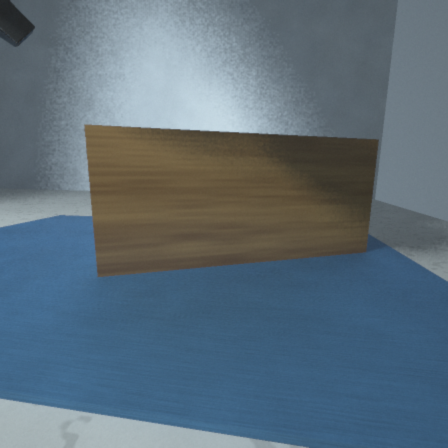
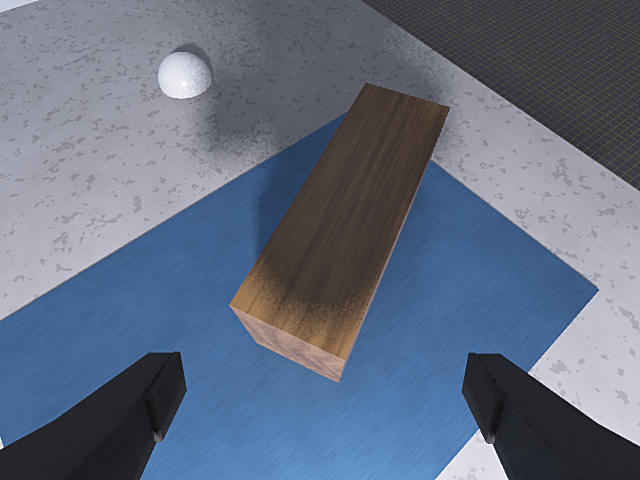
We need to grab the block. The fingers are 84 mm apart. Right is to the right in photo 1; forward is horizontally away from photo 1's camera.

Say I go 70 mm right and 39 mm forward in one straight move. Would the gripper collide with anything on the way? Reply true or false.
false
